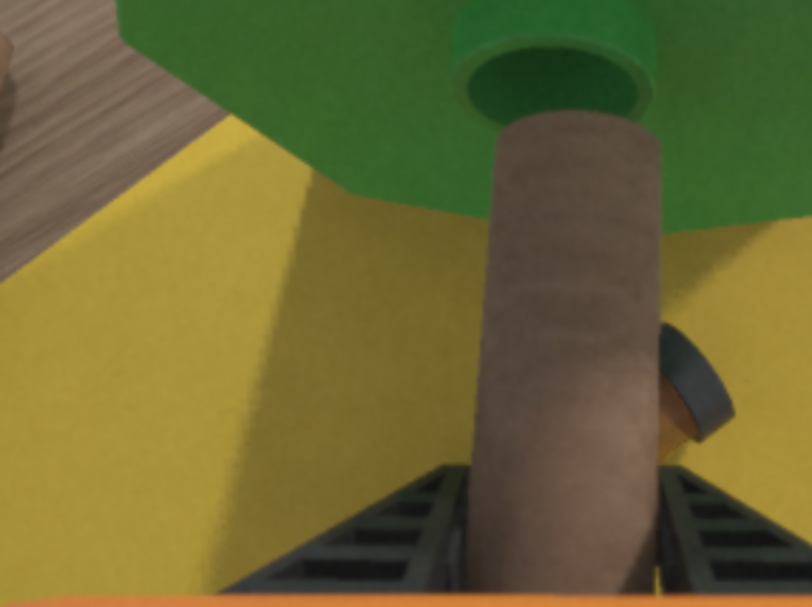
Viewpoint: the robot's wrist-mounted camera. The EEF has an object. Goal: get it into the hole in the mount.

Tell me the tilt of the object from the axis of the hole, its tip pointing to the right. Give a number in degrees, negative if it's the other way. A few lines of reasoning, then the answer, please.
Tip at (578, 152)
50 mm back along its center line: (561, 536)
If it were straight, that would be at (571, 536)
The difference has a component of 9.7 px to the left
At about 8.48 px/mm, that's 9.7 / 8.48 = 1.1 mm
Its tail end leans asin(1.1 / 50) = 1° that way, so its tip points to the right
Answer: 1
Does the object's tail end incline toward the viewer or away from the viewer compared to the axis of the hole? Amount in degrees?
0 degrees
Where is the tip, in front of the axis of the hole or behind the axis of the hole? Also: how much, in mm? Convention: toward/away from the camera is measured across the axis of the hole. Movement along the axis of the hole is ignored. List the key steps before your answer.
Tip at (578, 152), hole at (552, 95)
Gap along the axis ≈ 6.3 mm
Pushed straight in, it lands at (579, 110)
Its miss has a component of 14.3 px away from the viewer
Scale that way ≈ 3.8 px/mm
Offset = 14.3 / 3.8 = 3.8 mm
Answer: 3.8 mm behind
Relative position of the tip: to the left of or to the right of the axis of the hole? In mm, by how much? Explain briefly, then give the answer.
Tip at (578, 152), hole at (552, 95)
Gap along the axis ≈ 6.3 mm
Pushed straight in, it lands at (579, 110)
Its miss has a component of 26.9 px to the right
Scale that way ≈ 7.44 px/mm
Offset = 26.9 / 7.44 = 3.6 mm
Answer: 3.6 mm right
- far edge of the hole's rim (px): (553, 135)
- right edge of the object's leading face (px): (661, 156)
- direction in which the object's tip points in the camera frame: [0.04, -0.96, 0.29]
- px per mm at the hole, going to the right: 7.6
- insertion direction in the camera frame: [0.01, -0.96, 0.29]
